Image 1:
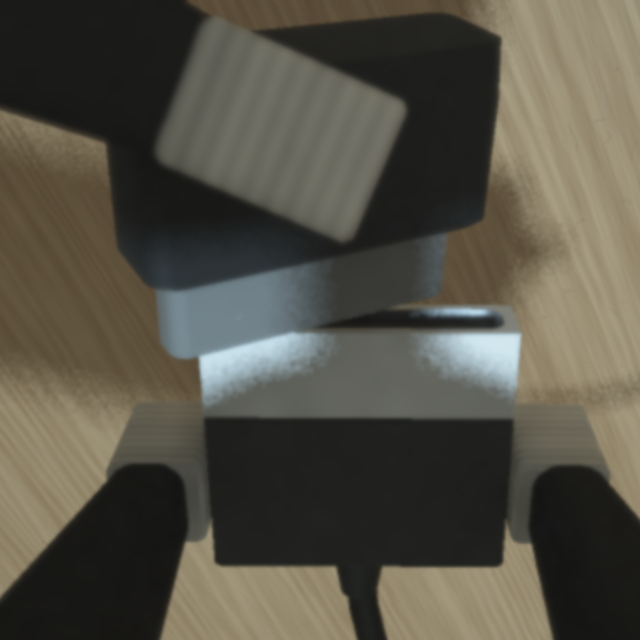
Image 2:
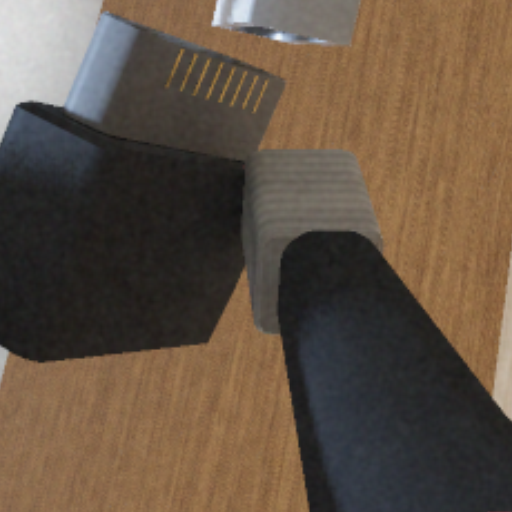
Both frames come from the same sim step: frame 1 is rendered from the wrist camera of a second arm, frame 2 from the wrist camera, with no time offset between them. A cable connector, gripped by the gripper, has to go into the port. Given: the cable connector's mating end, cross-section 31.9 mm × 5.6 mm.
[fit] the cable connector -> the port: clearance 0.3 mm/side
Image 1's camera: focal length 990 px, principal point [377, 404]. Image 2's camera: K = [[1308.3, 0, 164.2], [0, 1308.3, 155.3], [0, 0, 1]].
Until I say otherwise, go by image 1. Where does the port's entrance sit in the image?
[359, 318]
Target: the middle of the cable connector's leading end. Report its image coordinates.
[308, 314]
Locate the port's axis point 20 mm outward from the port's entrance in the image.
[360, 138]
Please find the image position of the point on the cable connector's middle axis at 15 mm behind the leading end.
[310, 181]
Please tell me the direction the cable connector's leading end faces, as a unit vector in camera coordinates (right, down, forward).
[-0.05, 0.81, 0.59]
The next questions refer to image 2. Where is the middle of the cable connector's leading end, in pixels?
[204, 49]
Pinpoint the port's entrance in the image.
[271, 34]
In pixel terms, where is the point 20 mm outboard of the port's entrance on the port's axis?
[225, 236]
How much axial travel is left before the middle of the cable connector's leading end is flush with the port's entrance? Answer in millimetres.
2.8 mm
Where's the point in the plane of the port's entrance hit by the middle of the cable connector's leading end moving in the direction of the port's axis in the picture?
[211, 18]
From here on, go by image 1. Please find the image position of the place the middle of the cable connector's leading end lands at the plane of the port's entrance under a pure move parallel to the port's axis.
[308, 339]
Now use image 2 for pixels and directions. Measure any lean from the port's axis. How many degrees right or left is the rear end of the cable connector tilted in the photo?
10° left.
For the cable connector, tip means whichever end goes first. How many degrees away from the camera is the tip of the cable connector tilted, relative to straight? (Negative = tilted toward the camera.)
-2°
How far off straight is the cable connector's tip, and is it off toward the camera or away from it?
2°, toward the camera
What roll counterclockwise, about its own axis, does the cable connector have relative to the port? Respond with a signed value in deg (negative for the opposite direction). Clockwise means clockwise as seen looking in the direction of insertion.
30
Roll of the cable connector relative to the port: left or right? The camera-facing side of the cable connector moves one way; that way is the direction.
left
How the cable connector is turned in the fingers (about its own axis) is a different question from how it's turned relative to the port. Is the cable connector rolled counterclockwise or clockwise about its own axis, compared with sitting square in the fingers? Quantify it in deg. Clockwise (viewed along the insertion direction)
31° counterclockwise
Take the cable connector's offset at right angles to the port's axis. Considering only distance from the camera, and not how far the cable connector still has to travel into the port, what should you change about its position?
Move it farther from the camera
